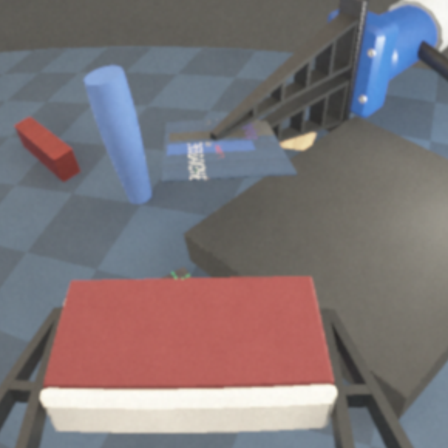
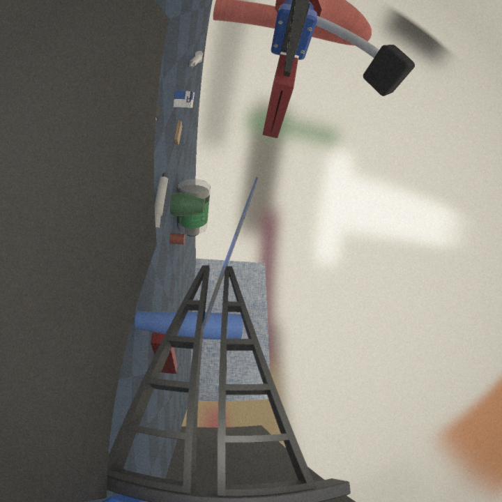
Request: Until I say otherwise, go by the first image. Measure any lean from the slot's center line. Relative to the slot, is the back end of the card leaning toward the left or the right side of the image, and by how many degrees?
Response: Toward the left side, 3.6 degrees
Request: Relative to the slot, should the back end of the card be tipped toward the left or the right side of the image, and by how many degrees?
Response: Toward the right side, 3.6 degrees
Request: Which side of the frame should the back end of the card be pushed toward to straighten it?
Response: Right
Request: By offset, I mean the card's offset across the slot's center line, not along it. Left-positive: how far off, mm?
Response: -13.1 mm
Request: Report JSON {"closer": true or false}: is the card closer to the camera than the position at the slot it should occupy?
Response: {"closer": false}
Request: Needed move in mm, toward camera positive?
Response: 4.3 mm
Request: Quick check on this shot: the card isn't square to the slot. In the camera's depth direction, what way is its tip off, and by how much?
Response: Toward the camera, 8.7°
